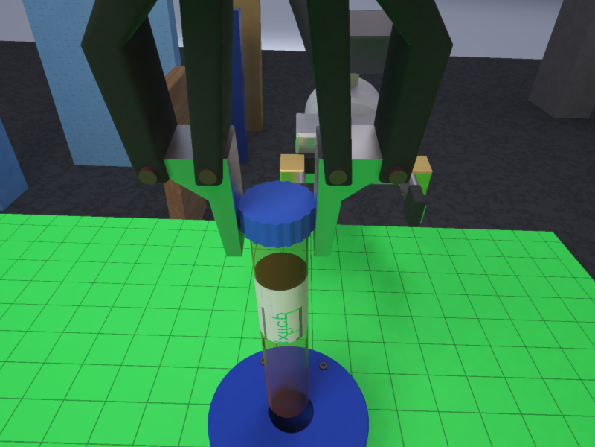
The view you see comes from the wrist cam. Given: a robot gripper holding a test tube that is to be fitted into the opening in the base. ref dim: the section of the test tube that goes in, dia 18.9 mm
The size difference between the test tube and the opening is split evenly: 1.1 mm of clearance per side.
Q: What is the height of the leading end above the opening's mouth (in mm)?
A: 2.1

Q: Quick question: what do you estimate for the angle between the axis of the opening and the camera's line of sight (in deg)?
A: 30

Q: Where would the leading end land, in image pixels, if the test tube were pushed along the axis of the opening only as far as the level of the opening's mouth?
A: x=288, y=401

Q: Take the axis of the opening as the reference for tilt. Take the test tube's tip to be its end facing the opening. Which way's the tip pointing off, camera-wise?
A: Away from the camera.

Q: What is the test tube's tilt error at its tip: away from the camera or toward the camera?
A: The tip is off by 3° away from the camera.

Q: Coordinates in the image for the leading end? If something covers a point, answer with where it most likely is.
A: x=288, y=399

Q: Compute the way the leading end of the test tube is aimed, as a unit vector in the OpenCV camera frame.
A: [0.02, 0.79, 0.61]

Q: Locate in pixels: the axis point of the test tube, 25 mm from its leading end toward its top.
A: x=286, y=368

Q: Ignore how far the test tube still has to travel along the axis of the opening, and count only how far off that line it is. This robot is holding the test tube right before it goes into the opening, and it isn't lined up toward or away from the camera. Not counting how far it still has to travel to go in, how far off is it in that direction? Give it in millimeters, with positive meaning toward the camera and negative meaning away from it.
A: -4.4 mm

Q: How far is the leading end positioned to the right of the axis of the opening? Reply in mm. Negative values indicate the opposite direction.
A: -1.6

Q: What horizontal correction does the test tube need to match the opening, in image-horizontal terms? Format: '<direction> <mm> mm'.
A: right 1.6 mm

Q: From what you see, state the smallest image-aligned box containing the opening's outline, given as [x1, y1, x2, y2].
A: [268, 390, 313, 433]

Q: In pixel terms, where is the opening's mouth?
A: x=291, y=410

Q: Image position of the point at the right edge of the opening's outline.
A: x=313, y=411

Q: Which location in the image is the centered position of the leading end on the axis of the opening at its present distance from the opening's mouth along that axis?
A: x=291, y=408
